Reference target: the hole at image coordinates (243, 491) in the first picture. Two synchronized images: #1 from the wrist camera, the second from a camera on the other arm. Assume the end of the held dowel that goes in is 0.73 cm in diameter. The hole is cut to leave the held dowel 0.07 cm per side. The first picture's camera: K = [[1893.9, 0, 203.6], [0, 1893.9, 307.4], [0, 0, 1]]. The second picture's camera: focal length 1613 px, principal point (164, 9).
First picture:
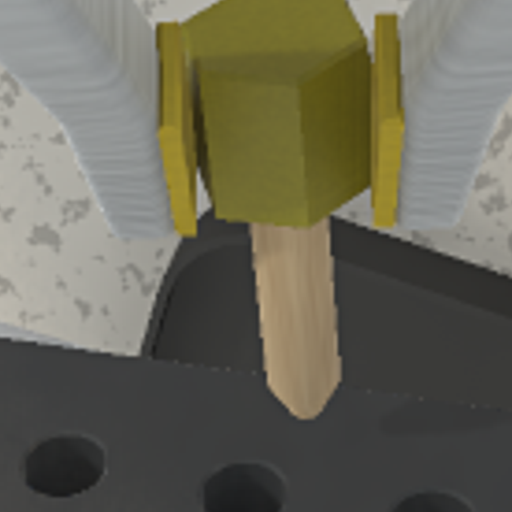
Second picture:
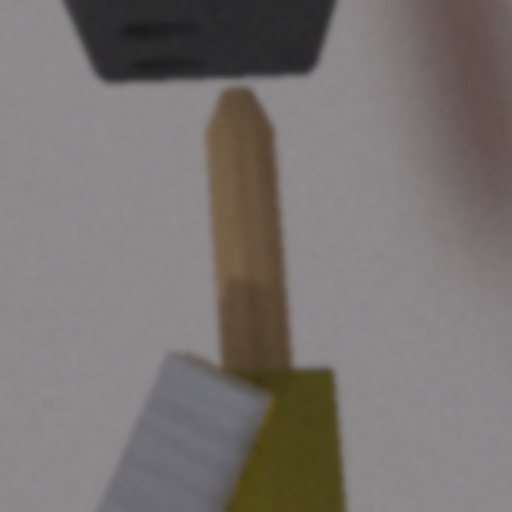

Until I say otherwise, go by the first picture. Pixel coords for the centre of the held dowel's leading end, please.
(306, 407)
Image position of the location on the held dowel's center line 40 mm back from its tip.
(276, 81)
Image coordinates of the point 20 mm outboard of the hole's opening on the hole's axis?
(230, 351)
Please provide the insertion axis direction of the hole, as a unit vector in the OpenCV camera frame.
[0.08, 0.73, 0.68]
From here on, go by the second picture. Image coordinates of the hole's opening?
(161, 31)
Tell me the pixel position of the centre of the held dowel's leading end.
(236, 89)
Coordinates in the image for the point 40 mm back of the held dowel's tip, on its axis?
(265, 480)
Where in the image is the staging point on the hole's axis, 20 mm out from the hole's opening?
(168, 224)
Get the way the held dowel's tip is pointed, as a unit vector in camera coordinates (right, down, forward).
[-0.06, -0.97, 0.25]
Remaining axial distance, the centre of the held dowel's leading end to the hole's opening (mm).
5.6 mm
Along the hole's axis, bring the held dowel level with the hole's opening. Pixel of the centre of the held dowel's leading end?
(234, 38)
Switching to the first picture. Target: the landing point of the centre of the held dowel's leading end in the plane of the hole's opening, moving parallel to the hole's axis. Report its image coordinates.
(308, 445)
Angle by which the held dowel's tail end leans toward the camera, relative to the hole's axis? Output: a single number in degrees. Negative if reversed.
-2
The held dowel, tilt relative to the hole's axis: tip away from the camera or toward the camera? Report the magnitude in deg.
Toward, 2 degrees
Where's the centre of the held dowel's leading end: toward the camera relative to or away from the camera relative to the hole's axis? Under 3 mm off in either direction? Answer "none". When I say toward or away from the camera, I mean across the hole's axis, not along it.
Away
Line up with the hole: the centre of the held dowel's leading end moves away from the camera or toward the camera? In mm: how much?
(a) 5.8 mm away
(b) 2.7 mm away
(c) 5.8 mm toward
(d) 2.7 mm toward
c
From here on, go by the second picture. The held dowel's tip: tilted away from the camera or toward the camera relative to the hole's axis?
Away
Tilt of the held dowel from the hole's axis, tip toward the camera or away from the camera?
Away
